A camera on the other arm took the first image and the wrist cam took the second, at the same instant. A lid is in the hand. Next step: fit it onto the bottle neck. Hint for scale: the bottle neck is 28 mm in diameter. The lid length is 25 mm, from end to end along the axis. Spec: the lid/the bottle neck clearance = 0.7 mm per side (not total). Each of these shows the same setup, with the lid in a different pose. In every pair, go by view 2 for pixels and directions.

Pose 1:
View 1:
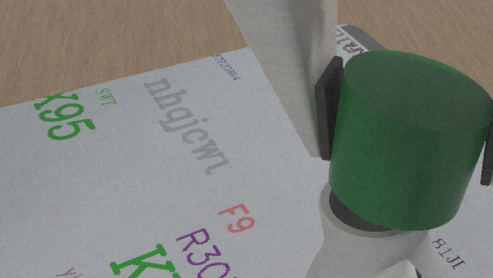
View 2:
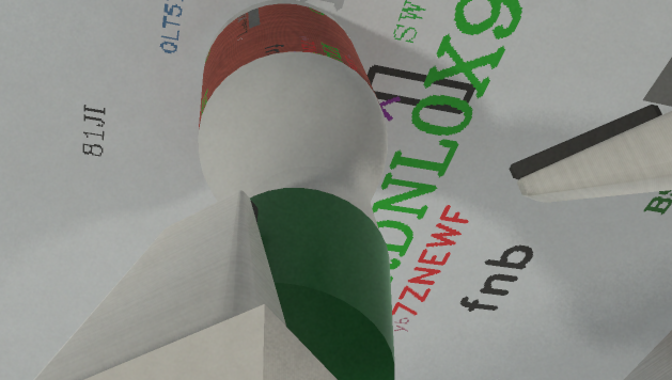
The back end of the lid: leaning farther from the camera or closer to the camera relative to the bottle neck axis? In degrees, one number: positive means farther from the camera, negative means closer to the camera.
-7.3
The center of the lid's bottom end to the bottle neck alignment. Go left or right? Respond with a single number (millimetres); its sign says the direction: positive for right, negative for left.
2

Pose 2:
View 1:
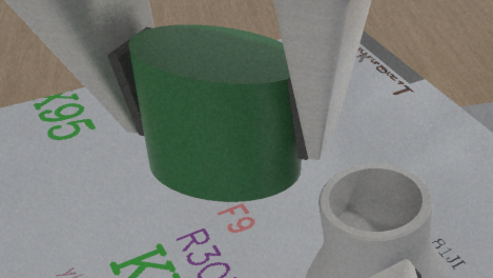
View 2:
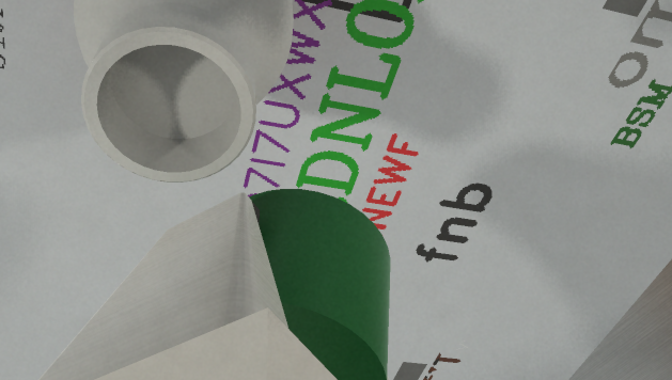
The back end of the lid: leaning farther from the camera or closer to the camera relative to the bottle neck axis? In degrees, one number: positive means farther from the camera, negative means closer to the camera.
1.6
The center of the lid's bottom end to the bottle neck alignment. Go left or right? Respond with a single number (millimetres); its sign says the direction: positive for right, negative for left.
-22

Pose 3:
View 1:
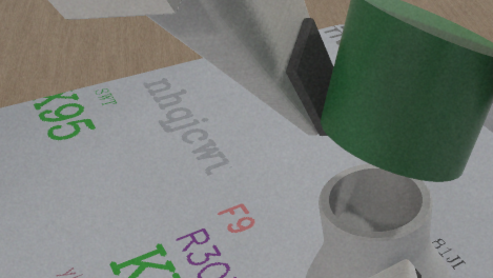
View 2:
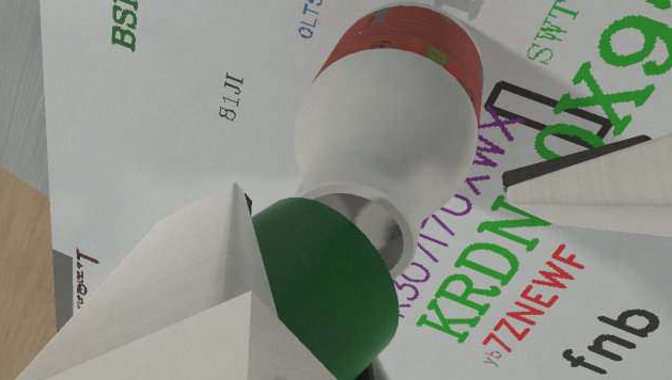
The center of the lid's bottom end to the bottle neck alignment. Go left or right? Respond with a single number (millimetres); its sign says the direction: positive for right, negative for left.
2

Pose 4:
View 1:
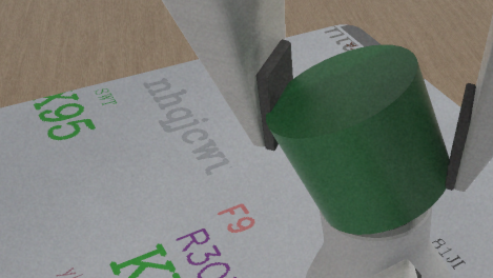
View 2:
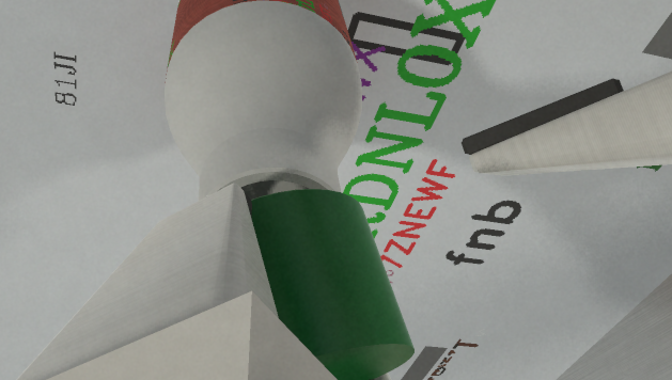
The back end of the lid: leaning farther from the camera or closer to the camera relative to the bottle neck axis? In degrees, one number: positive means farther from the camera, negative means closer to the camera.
17.6
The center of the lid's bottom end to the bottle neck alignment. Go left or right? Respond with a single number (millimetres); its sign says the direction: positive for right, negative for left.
0

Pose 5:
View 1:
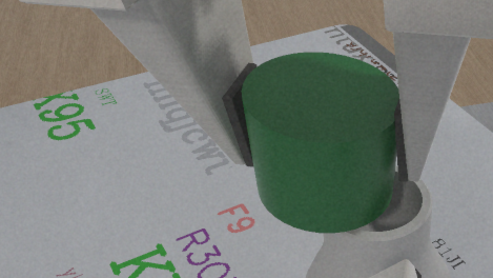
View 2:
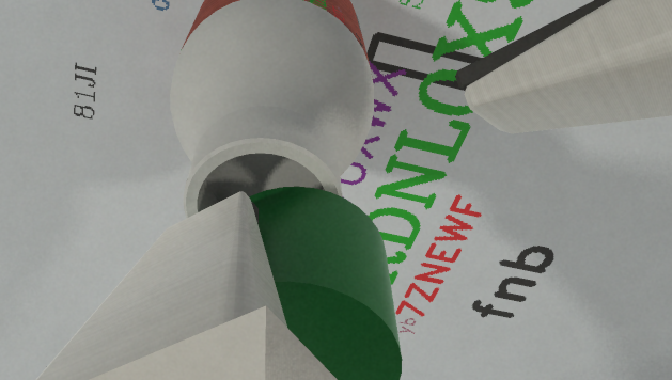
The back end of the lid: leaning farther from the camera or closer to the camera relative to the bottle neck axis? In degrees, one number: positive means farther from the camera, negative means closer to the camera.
-4.0
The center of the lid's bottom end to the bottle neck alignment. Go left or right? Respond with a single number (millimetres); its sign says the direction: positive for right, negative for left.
-7
